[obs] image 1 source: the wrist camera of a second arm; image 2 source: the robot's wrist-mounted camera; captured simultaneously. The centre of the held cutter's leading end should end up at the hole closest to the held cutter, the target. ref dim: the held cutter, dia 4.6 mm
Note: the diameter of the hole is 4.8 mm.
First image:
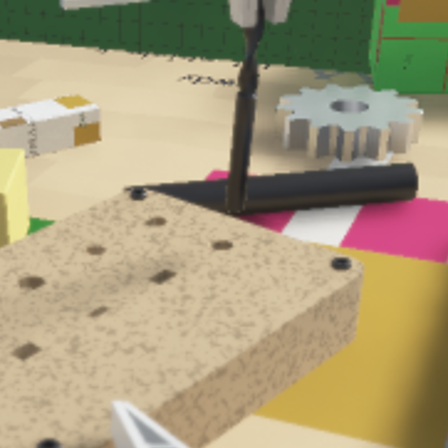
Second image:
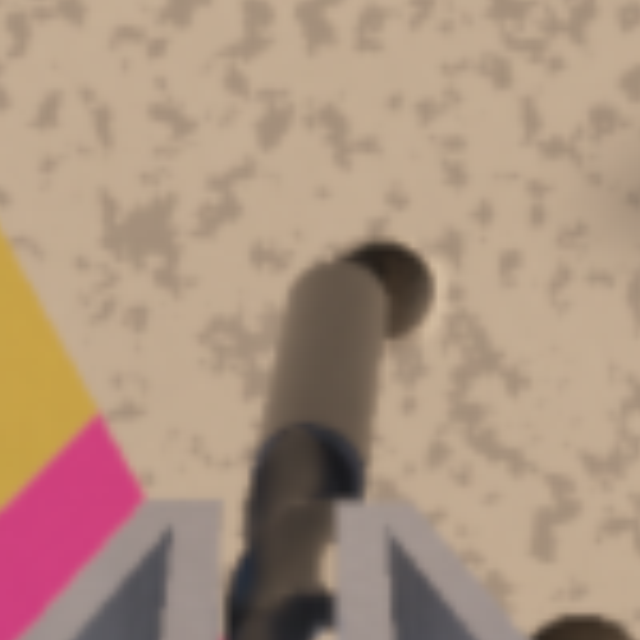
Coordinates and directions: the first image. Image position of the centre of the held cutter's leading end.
(234, 209)
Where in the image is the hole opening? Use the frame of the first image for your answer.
(220, 244)
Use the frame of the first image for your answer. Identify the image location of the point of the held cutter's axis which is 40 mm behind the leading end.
(253, 34)
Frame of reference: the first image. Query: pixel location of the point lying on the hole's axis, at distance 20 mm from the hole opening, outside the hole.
(224, 165)
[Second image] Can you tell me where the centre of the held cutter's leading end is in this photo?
(336, 308)
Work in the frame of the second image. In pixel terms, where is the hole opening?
(383, 293)
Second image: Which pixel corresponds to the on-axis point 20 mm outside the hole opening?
(385, 424)
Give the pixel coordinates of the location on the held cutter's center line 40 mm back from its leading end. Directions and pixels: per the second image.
(292, 578)
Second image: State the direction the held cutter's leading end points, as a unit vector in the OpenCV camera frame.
[-0.03, -0.27, 0.96]
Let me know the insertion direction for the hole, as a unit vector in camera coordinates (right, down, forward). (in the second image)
[-0.06, -0.30, 0.95]
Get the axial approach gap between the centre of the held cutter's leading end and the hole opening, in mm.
9.6 mm
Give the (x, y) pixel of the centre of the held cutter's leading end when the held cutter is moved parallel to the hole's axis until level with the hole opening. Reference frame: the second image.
(337, 249)
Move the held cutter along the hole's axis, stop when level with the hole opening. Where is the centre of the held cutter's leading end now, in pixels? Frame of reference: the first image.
(232, 246)
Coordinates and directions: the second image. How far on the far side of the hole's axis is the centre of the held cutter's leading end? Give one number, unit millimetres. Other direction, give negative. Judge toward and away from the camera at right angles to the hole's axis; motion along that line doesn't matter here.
-2.1
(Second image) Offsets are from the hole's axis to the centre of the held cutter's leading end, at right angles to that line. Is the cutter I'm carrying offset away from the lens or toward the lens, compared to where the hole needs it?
It's offset toward the lens.
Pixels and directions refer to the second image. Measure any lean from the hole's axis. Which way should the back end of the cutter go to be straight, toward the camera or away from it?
Away from the camera, by 1.9°.
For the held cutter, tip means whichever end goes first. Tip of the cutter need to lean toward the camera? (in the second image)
Yes
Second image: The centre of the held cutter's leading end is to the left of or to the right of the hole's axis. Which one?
Left
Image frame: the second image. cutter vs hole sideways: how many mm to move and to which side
2.1 mm, right
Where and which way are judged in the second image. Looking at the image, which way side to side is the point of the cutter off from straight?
Right
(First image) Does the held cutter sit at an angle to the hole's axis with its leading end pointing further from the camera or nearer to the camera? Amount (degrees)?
Further, 0.8°
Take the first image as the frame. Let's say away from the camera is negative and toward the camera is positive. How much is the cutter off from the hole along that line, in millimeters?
+0.9 mm
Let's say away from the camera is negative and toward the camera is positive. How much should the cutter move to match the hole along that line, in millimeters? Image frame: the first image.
-0.9 mm
